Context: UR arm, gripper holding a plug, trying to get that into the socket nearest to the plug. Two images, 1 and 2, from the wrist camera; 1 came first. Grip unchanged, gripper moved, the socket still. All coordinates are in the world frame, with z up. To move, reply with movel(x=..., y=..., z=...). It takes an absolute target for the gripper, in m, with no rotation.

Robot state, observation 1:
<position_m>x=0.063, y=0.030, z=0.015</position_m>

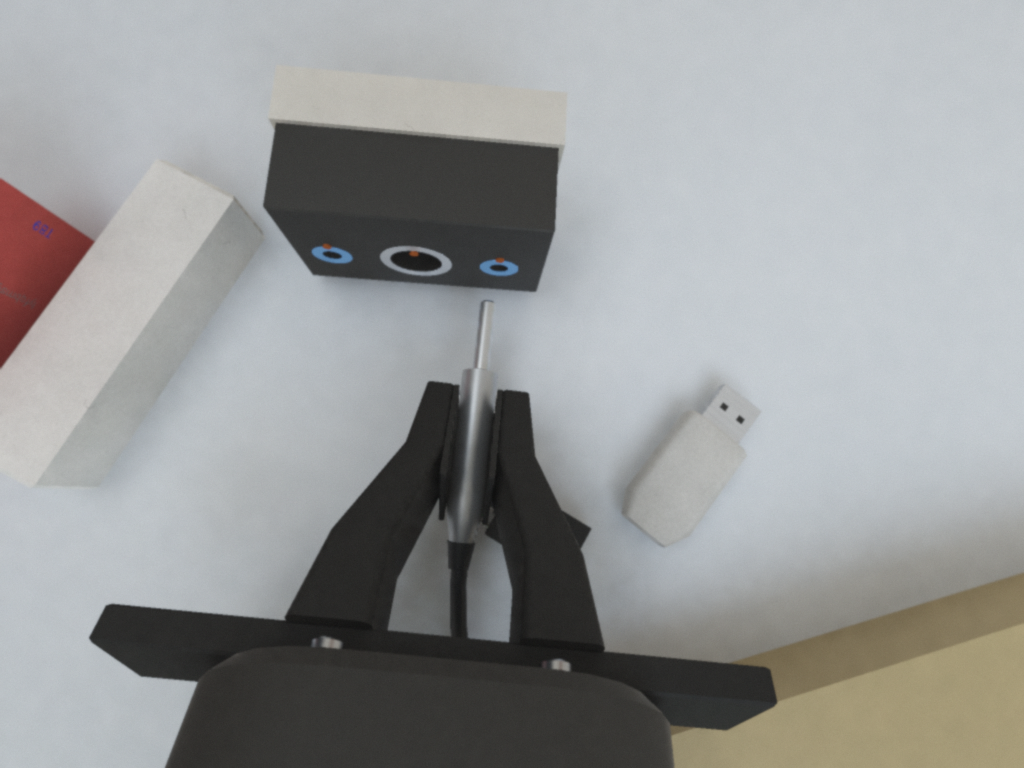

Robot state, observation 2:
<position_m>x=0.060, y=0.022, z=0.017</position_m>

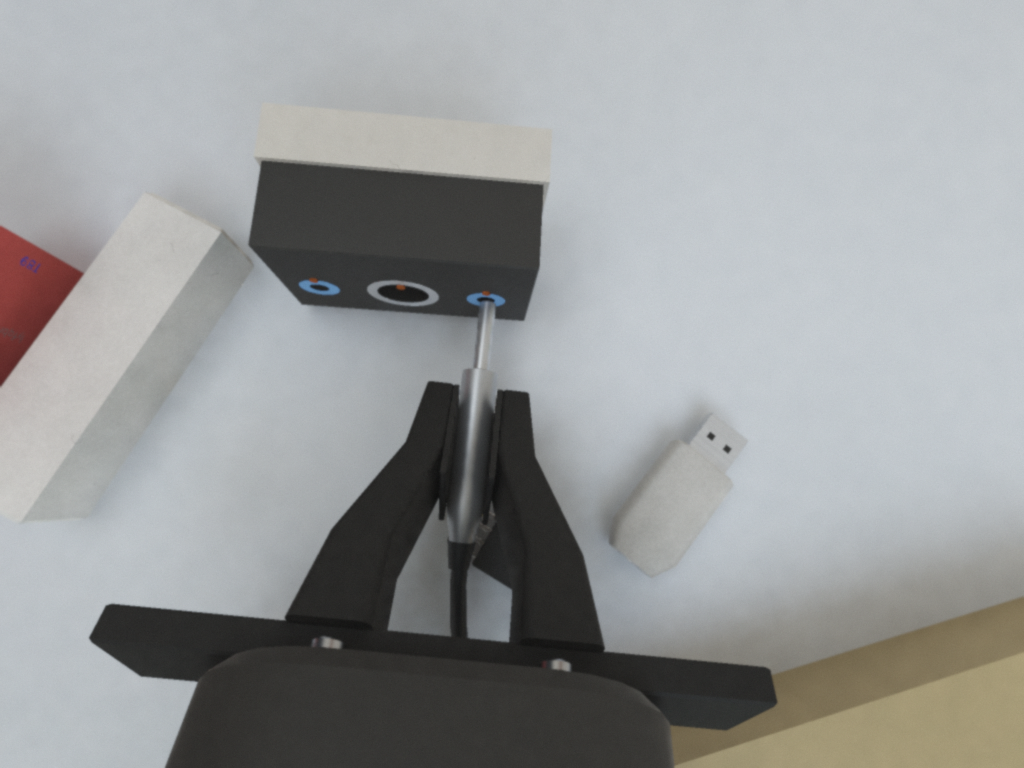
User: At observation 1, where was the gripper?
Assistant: x=0.063, y=0.030, z=0.015

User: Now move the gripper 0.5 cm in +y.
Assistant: movel(x=0.060, y=0.027, z=0.017)
